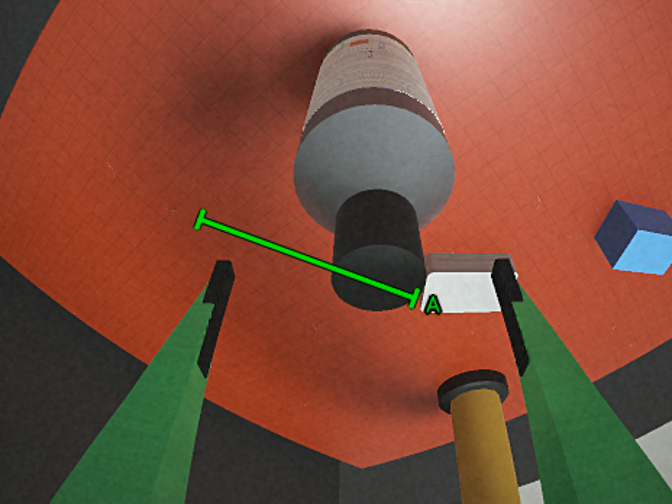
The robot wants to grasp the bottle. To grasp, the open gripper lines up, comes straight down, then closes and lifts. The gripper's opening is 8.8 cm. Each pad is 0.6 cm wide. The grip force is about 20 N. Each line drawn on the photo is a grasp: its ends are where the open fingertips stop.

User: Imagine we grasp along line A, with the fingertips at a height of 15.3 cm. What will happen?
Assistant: The fingers miss it, and close on air.
